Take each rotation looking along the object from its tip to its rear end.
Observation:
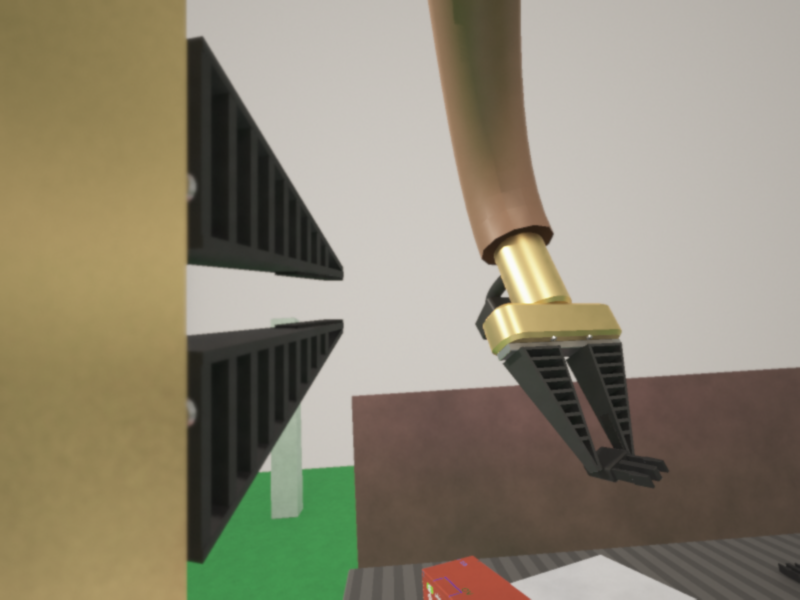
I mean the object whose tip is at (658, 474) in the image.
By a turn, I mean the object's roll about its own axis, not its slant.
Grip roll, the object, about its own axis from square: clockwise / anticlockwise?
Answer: anticlockwise
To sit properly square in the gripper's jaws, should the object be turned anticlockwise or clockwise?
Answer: clockwise
